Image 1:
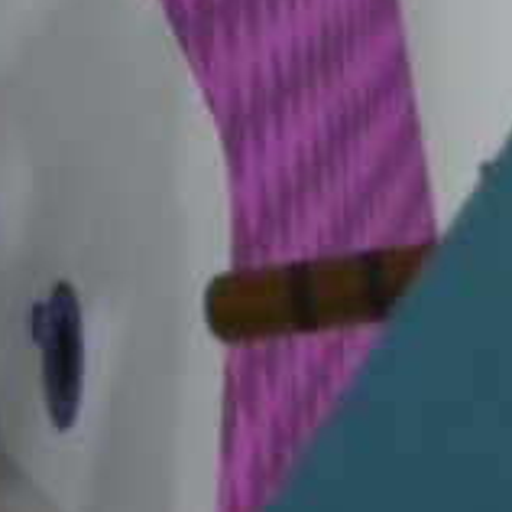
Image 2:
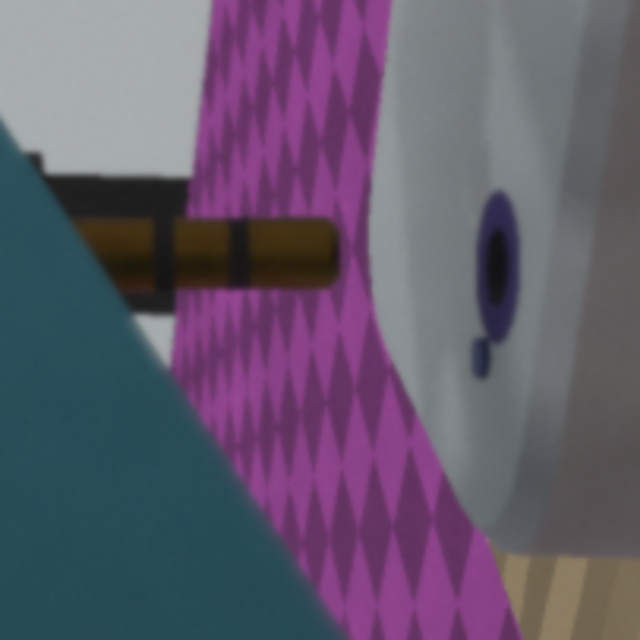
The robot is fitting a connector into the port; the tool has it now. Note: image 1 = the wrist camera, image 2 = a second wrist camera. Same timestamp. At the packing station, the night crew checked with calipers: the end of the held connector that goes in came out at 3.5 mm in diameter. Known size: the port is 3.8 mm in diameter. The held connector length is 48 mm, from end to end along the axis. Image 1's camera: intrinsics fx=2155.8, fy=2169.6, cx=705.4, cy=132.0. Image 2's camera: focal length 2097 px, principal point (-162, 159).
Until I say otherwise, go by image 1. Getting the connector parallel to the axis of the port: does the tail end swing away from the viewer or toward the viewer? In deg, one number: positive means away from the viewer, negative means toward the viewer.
3
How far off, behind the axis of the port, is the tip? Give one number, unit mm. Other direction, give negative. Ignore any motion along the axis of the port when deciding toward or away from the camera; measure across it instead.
0.3
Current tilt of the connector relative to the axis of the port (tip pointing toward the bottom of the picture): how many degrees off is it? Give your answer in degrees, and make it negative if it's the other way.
7
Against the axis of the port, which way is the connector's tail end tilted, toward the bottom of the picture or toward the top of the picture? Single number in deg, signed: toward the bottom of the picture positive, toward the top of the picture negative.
-7
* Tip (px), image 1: (210, 311)
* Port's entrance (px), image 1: (63, 355)
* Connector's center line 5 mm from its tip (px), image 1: (313, 295)
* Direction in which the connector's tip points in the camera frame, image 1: [-0.99, 0.15, 0.01]
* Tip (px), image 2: (339, 252)
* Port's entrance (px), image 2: (497, 267)
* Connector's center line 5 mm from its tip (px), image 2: (231, 253)
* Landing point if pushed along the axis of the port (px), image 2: (486, 256)
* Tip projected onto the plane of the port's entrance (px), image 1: (64, 315)
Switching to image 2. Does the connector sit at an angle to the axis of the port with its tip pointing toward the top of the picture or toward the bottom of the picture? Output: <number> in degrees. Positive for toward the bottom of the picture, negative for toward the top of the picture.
-2
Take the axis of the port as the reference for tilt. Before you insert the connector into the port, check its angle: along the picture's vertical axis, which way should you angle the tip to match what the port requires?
Down
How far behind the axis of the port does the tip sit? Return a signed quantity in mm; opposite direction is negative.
1.9
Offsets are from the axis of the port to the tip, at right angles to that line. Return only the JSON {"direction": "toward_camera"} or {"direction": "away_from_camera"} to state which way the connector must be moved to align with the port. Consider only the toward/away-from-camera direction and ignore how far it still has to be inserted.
{"direction": "toward_camera"}
